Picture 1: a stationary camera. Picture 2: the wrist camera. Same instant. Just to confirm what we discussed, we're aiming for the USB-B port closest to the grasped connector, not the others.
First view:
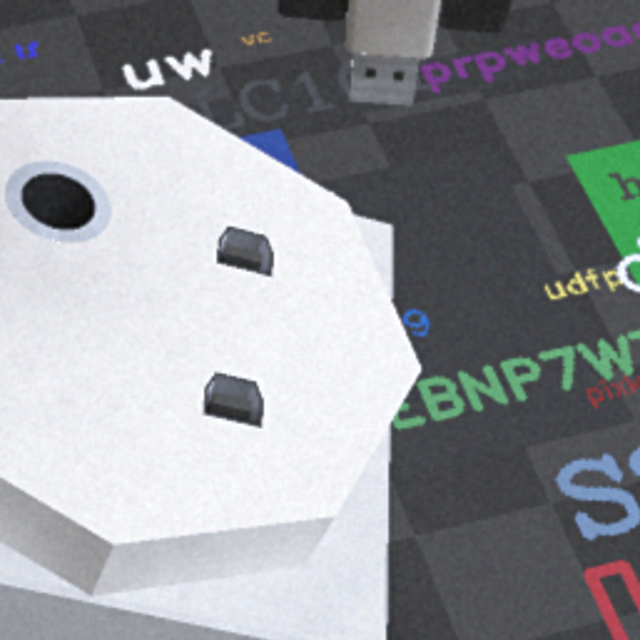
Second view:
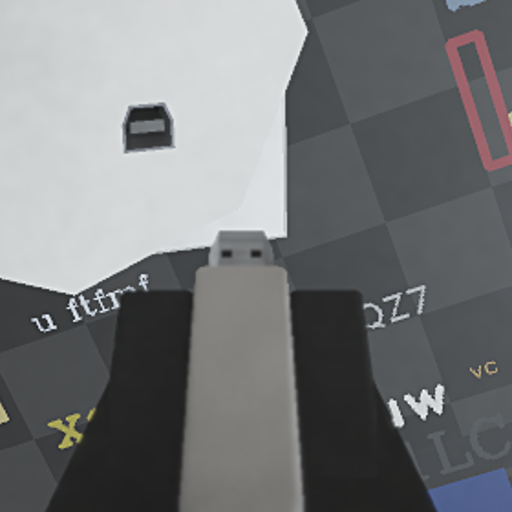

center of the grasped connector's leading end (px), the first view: (382, 81)
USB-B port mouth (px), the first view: (234, 398)
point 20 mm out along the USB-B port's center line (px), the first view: (272, 318)
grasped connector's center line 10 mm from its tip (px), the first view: (389, 27)
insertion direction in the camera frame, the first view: [-0.29, 0.50, 0.81]
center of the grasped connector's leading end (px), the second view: (241, 253)
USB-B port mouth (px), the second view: (148, 127)
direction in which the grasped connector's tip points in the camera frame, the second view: [0.00, -0.48, 0.87]
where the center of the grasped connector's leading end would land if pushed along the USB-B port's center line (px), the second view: (147, 120)
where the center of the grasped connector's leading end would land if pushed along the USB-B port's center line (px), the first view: (234, 392)

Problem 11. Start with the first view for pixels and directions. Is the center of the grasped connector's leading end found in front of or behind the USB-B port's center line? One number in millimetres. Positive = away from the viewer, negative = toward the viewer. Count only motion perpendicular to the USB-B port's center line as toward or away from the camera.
1.2

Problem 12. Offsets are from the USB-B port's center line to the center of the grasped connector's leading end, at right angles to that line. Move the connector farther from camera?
No

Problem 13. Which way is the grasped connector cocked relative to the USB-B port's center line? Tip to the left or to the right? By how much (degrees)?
12° right

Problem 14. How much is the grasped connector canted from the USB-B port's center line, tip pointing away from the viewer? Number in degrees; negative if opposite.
15

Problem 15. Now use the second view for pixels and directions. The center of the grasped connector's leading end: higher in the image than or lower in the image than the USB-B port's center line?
higher

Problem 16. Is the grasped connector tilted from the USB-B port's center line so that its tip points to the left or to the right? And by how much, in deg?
15° right

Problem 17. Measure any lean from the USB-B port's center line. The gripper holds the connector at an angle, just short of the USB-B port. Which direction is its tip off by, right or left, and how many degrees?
Right, 15 degrees
